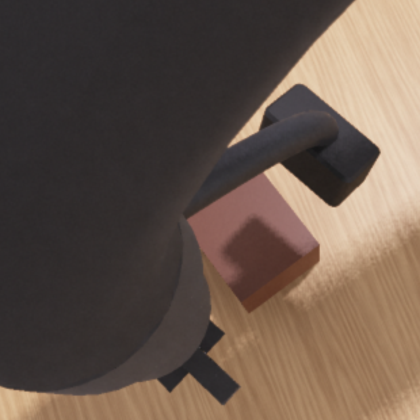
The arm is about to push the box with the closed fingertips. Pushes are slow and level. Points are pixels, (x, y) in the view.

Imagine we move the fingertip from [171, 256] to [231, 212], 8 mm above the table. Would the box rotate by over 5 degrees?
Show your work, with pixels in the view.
In the view, it goes mostly right.
The center of mass is at [251, 239]. Projected to the push's height, it's at [253, 245].
The push's line passes above the center of mass.
Pushing right, above the center of mass, turns it clockwise.
Answer: Yes.
